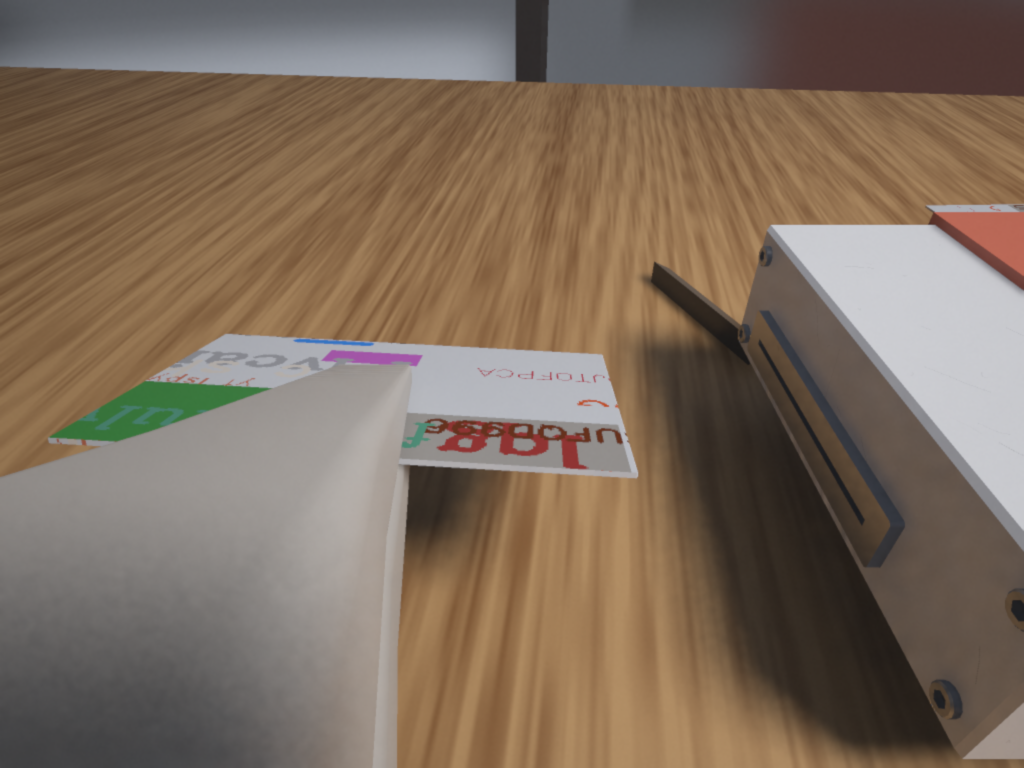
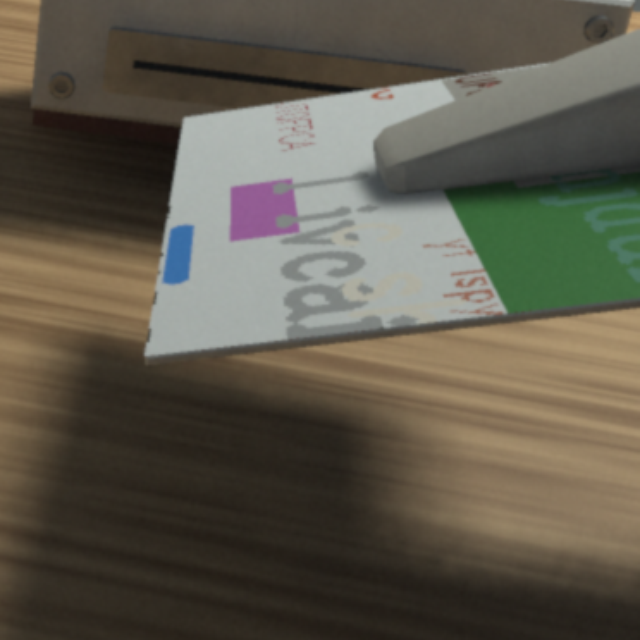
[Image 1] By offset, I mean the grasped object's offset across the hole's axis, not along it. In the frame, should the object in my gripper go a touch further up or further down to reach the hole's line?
down
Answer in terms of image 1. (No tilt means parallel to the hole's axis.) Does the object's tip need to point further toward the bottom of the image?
No
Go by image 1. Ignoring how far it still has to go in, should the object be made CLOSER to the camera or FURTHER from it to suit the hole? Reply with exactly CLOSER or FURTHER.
FURTHER
